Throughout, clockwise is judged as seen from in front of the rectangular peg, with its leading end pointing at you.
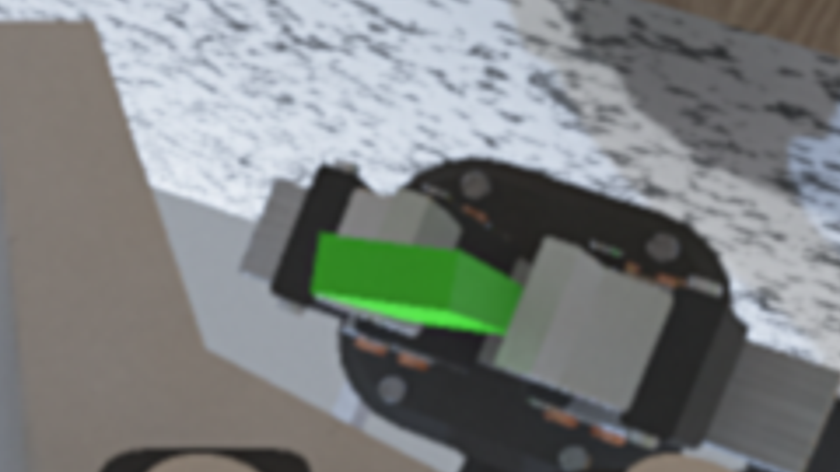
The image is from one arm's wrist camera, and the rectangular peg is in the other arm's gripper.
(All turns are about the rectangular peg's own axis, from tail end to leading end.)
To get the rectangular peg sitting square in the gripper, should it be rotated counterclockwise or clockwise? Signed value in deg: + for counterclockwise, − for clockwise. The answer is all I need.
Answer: -12
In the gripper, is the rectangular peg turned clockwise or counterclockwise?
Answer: counterclockwise
